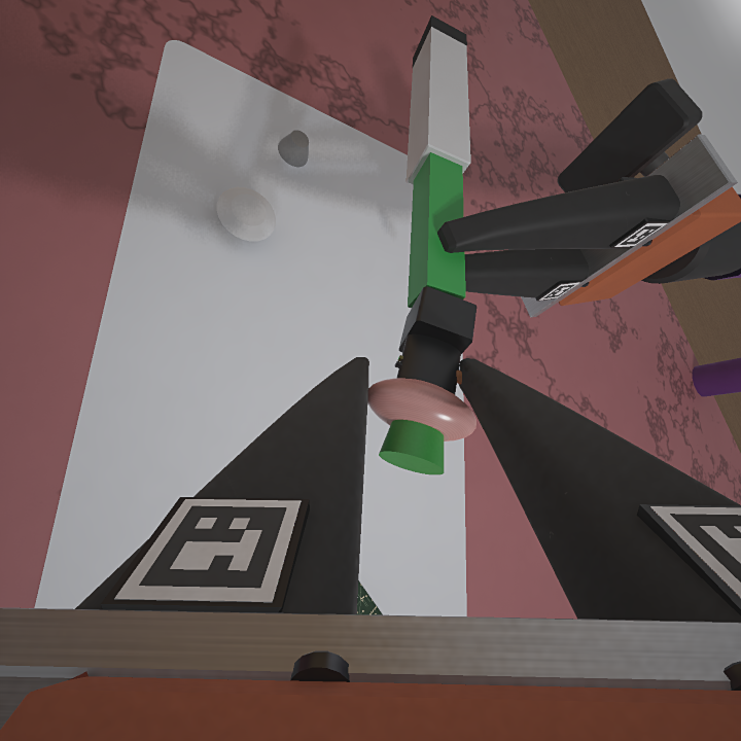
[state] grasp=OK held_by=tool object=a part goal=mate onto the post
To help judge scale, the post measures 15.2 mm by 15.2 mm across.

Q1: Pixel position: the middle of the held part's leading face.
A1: (440, 312)
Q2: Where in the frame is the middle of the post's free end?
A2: (435, 302)
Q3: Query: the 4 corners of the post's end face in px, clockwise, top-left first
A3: (427, 284), (465, 297), (443, 317), (407, 307)
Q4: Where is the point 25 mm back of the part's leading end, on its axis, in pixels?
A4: (429, 369)
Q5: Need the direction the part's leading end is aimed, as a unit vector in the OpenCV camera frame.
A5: [0.23, -0.82, 0.52]
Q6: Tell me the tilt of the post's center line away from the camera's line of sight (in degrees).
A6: 55
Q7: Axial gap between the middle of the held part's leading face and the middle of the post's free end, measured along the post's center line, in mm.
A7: 3.6 mm
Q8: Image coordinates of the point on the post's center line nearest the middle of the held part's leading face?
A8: (435, 310)
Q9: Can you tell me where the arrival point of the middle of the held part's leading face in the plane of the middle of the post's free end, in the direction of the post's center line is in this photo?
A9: (440, 303)
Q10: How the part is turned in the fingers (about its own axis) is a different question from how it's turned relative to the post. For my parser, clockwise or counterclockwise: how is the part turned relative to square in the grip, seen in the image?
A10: clockwise
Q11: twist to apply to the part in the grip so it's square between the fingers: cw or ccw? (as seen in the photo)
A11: ccw
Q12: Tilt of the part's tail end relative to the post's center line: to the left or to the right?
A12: left
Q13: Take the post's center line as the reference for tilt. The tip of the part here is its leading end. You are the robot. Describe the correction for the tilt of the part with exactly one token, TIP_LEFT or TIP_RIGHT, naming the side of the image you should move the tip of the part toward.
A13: TIP_LEFT
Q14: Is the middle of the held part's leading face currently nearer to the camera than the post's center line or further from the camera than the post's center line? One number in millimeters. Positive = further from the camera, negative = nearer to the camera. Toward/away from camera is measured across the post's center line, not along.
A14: +0.9
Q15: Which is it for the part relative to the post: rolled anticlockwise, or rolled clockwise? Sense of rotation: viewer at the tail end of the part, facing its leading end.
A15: anticlockwise
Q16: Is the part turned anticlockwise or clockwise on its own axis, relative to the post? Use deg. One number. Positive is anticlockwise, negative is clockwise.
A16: +8
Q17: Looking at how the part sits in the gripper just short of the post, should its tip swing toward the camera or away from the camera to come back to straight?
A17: Its tip should swing 8° toward the camera.
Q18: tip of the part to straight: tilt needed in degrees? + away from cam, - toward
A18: -8°
